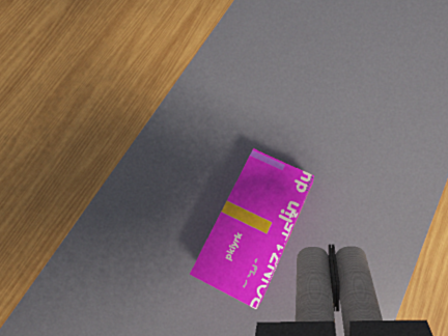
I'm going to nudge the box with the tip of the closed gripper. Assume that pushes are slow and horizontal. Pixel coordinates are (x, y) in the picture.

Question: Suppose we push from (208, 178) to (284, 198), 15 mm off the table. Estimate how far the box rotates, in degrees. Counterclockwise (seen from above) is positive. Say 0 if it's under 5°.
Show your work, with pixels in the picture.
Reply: In the picture, it goes mostly right.
The center of mass is at (257, 223).
The push's line passes above the center of mass.
Pushing right, above the center of mass, turns it clockwise.
Answer: -51
